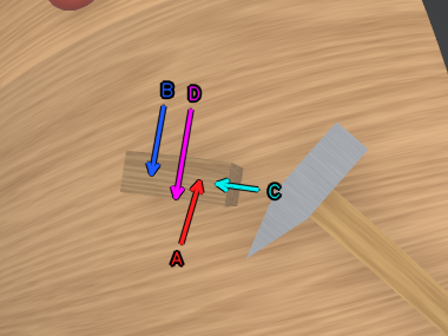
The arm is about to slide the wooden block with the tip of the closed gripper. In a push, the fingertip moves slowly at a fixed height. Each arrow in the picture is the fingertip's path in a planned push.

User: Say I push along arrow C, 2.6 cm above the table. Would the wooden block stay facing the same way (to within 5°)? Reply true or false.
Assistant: true
